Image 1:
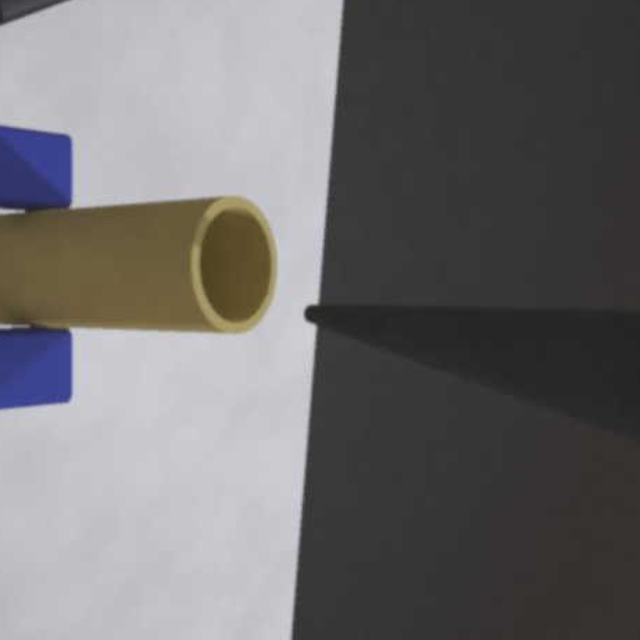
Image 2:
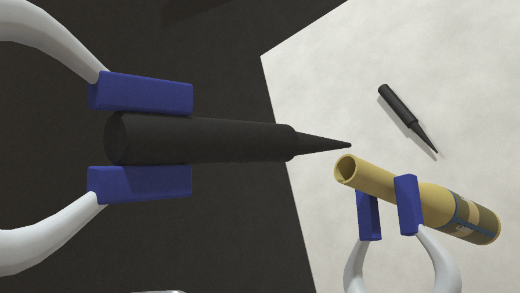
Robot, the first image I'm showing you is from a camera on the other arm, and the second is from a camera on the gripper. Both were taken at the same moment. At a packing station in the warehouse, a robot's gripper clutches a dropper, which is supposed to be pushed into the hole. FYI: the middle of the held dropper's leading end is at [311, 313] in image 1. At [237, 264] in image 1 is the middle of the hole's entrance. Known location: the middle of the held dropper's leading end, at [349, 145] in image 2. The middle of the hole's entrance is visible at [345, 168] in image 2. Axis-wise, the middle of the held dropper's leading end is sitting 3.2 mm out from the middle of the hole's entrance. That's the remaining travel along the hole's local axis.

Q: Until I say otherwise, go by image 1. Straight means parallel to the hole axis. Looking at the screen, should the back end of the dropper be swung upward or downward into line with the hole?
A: upward
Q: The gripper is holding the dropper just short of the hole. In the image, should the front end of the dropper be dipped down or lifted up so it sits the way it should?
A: down
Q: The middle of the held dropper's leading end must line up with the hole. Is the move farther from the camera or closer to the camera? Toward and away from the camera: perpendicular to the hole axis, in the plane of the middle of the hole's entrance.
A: Closer
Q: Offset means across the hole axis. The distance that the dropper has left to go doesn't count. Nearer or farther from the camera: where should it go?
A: nearer
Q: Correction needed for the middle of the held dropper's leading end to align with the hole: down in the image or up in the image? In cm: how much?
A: 0.6 cm up
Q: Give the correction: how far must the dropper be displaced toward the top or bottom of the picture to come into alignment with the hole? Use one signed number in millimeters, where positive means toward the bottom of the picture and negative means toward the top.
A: -6 mm
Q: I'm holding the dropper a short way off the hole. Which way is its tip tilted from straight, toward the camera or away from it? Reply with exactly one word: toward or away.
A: away
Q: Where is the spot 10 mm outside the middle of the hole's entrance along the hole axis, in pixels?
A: [310, 263]
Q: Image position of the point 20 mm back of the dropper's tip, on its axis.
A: [428, 335]
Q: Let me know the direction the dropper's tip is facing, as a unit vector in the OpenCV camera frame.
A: [-0.52, -0.09, 0.85]
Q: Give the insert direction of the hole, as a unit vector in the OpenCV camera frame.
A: [-0.77, 0.00, 0.63]
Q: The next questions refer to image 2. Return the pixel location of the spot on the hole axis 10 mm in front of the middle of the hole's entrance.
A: [331, 162]
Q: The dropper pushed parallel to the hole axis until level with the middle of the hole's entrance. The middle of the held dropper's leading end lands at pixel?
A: [353, 147]
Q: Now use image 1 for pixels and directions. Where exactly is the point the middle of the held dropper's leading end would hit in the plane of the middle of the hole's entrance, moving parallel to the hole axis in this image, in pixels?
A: [289, 313]
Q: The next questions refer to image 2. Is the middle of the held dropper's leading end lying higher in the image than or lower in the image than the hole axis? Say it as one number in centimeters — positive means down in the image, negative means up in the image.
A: -1.2
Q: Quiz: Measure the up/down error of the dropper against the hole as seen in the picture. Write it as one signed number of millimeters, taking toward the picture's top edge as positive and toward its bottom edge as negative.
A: +12 mm
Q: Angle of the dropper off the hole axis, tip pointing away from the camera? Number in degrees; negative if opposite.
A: 16
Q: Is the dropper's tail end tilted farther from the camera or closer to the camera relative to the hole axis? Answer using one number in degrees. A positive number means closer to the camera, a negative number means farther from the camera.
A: 16
